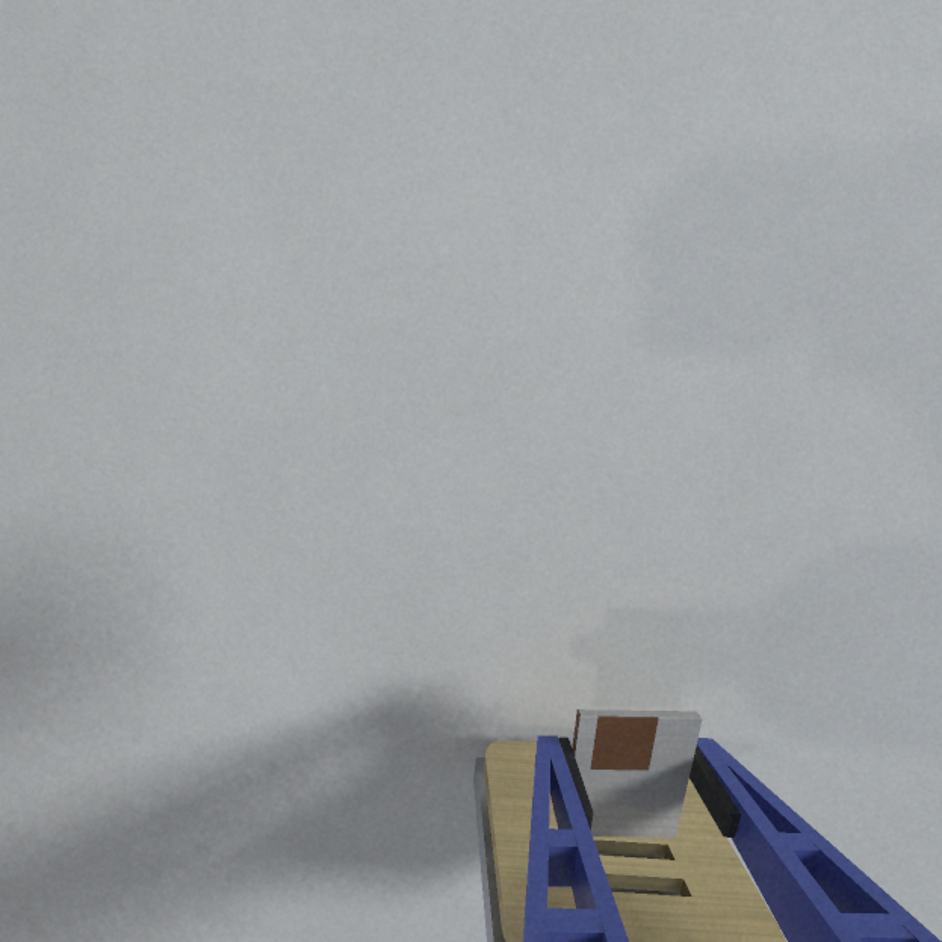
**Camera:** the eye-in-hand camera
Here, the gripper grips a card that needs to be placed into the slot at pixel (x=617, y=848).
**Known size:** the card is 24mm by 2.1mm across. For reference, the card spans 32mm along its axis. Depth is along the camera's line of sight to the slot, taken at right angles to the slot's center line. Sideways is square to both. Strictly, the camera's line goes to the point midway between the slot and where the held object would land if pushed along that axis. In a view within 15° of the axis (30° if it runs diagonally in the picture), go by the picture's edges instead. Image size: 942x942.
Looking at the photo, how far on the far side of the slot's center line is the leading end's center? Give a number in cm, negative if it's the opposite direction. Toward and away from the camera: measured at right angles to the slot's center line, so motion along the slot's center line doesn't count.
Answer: -0.4
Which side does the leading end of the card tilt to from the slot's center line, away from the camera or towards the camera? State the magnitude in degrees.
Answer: away, 2°
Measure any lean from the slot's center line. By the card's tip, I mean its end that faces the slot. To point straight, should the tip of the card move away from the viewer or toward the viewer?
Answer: toward
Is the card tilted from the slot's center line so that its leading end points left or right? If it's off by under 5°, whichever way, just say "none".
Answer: none
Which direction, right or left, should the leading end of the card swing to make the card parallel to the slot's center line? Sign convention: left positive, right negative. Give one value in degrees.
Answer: 3
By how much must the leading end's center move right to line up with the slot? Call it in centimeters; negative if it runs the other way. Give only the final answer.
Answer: 0.1
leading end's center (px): (618, 833)
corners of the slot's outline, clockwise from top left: (560, 837), (668, 844), (675, 860), (564, 852)
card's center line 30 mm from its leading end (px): (637, 721)
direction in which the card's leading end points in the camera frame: [-0.01, 0.95, 0.30]
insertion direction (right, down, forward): [-0.08, 0.95, 0.30]
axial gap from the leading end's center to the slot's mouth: 0.9 cm
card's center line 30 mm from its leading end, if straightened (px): (647, 722)
